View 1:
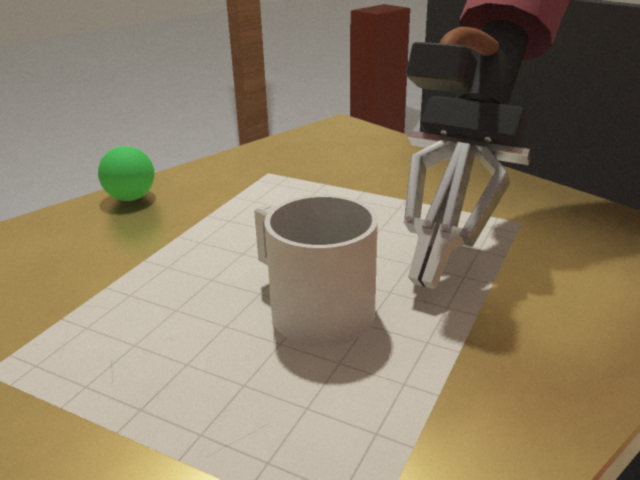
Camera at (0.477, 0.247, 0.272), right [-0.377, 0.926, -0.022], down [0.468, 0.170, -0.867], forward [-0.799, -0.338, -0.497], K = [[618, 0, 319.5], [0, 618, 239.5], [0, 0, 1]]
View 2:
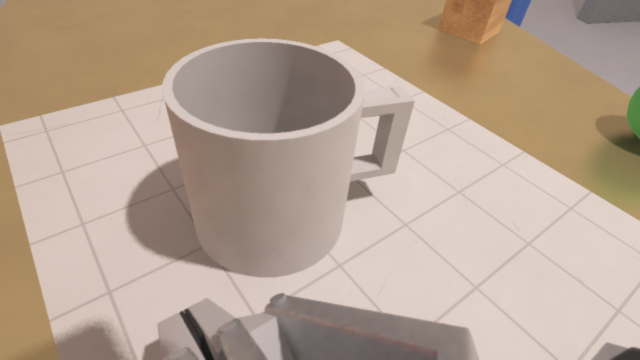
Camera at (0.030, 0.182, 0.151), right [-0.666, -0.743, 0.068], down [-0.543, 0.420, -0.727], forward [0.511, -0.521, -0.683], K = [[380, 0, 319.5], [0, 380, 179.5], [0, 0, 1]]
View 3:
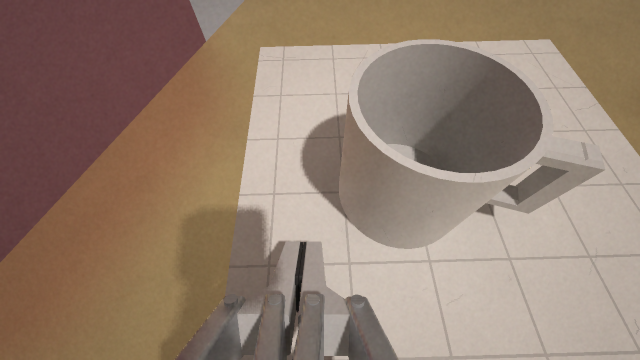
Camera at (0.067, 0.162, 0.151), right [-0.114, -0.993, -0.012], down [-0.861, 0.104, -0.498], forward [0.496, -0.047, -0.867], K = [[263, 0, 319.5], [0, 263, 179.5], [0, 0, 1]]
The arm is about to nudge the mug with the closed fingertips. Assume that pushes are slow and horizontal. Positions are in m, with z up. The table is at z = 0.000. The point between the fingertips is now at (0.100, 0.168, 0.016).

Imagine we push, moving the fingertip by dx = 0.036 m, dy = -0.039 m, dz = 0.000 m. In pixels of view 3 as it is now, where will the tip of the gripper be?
(365, 187)

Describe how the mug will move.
It slides, and turns clockwise by about 15° (seen from above).

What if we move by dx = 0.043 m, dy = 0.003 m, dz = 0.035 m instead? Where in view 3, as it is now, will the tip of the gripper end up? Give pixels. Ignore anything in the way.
(284, 147)

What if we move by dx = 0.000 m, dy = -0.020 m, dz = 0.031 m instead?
(347, 233)

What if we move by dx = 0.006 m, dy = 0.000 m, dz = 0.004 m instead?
(302, 242)

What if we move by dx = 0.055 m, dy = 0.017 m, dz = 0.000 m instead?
(269, 169)
